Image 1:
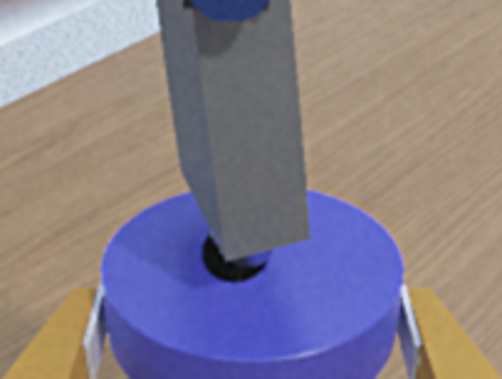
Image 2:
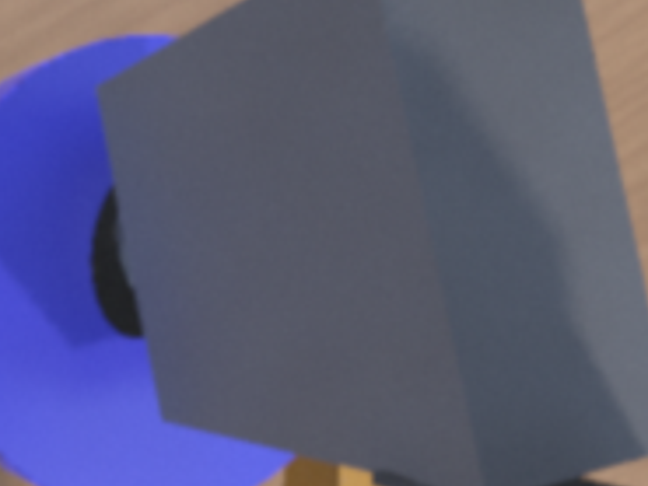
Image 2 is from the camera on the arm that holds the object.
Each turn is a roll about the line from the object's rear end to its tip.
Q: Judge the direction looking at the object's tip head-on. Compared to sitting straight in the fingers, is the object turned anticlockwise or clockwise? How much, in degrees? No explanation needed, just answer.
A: clockwise, 9.9 degrees

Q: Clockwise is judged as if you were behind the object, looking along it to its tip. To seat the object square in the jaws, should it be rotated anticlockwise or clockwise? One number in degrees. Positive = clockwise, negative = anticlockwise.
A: 9.9

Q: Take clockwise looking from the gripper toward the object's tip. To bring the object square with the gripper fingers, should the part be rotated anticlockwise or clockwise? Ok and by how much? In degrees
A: clockwise, 9.9 degrees

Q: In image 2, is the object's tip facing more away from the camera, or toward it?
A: away

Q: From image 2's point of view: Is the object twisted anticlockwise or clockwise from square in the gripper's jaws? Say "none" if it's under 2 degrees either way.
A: anticlockwise
